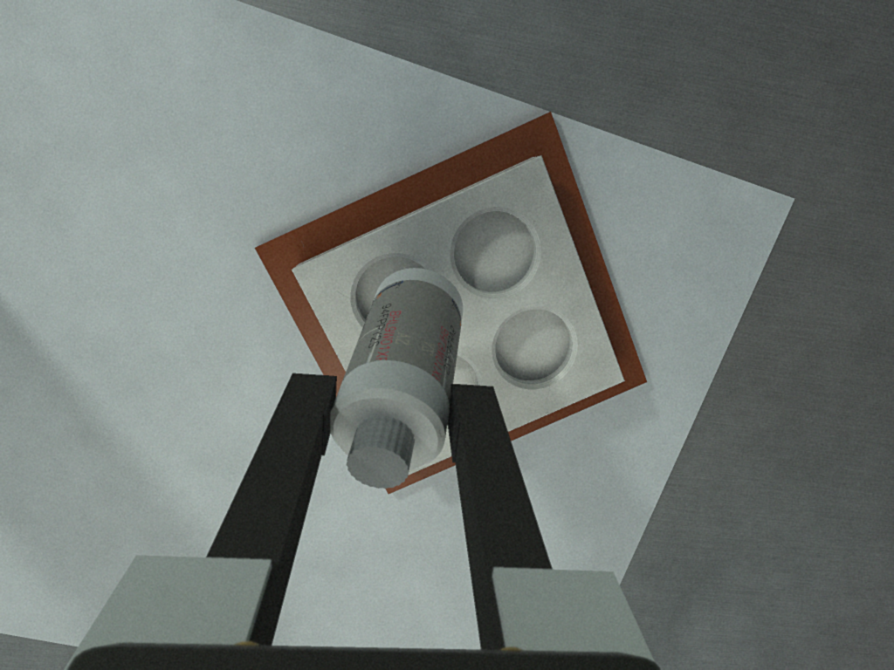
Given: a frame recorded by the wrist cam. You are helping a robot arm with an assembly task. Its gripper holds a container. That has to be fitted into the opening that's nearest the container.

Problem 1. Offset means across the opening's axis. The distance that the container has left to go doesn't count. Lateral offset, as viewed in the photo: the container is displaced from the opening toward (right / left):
Right
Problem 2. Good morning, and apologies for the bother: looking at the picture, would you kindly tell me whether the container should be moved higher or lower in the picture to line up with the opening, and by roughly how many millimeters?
Lower, by 3.7 mm
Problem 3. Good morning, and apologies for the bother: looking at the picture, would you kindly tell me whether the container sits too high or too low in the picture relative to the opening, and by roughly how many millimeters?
Too high, by 3.7 mm
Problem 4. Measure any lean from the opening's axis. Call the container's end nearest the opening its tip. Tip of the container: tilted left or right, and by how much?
Right by 10°
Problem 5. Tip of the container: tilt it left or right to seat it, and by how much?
Left by 10°
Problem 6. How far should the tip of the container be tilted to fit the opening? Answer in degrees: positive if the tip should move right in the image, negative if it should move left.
-10°
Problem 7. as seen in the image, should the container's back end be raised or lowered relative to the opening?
it should be raised.
